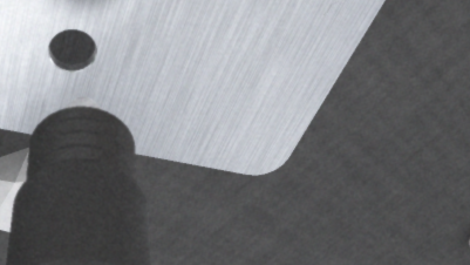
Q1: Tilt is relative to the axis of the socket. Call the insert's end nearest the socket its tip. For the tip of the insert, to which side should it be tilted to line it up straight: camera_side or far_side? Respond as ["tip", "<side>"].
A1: ["tip", "camera_side"]
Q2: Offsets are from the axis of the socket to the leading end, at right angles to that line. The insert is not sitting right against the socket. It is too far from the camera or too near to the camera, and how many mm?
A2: Too near to the camera, by 1.2 mm.
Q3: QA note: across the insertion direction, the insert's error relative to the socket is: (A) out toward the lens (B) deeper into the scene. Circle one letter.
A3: A
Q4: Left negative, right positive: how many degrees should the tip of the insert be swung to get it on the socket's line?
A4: -2°
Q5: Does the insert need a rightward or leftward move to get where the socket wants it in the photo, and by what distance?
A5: Leftward, 2.0 mm
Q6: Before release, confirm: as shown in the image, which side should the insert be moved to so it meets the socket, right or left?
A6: Left
